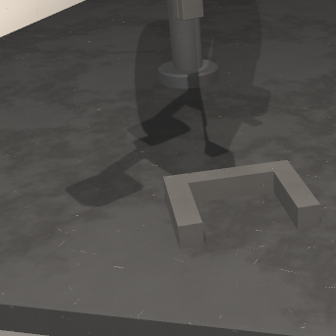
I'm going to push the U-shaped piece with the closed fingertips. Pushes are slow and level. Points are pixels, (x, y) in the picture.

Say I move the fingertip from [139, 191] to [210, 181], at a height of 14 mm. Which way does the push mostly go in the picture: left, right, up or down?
right

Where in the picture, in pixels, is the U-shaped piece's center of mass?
[235, 195]

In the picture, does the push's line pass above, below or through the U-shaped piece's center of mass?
Above it

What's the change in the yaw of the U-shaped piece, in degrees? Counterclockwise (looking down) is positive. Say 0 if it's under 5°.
-16
